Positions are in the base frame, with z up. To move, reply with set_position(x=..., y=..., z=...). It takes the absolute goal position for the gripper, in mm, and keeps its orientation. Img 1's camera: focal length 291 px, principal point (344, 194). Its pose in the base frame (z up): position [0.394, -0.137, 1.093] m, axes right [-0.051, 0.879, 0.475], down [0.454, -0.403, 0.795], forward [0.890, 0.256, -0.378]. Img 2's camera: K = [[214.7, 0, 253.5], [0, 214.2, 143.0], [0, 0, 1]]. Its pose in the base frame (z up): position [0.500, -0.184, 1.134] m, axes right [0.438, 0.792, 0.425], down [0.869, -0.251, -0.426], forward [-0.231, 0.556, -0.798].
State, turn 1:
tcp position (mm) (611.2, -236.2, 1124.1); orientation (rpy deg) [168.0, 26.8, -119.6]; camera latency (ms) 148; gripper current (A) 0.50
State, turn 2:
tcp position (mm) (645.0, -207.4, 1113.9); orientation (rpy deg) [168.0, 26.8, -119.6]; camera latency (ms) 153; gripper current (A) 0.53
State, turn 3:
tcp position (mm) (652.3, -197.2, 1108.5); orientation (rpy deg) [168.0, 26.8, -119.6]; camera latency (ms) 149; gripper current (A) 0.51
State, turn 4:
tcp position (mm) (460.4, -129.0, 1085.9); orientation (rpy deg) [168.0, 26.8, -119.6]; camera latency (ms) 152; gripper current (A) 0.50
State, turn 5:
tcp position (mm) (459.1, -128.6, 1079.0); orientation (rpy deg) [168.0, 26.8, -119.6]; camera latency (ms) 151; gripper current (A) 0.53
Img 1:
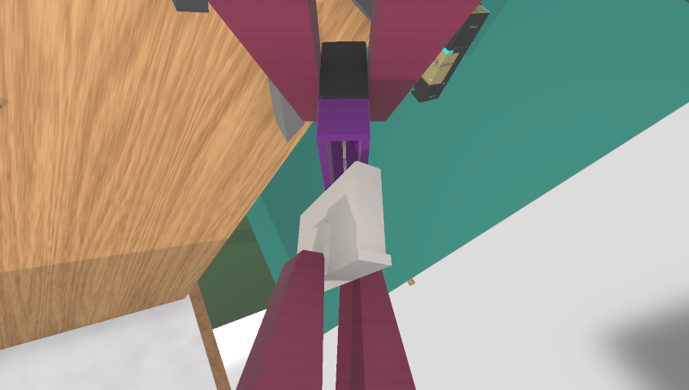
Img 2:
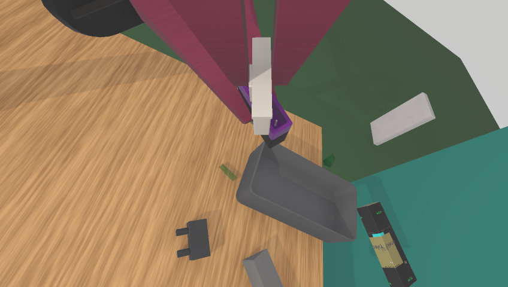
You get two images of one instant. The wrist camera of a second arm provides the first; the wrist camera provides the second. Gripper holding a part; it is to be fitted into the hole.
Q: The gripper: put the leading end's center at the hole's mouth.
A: set_position(x=456.4, y=-125.0, z=1077.6)
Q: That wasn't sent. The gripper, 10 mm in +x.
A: set_position(x=469.1, y=-128.6, z=1079.0)
